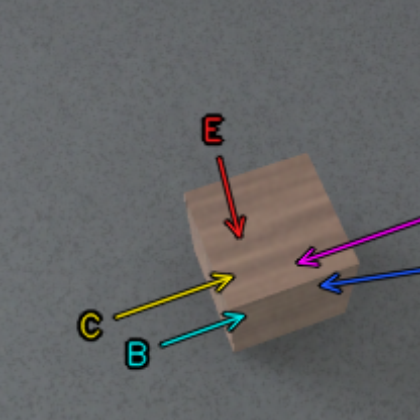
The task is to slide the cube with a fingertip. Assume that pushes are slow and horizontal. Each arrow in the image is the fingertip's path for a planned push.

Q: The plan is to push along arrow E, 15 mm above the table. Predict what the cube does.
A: It slides, and turns counterclockwise by about 15° (seen from above).
